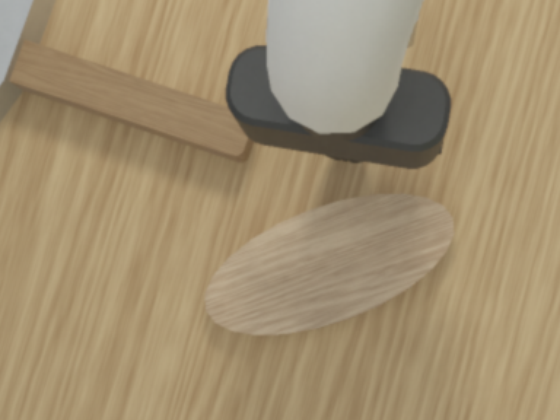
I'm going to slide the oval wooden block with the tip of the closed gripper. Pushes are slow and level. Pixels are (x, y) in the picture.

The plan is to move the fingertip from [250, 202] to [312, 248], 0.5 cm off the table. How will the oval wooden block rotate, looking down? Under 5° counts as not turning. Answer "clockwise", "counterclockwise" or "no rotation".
no rotation

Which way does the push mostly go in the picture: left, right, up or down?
right
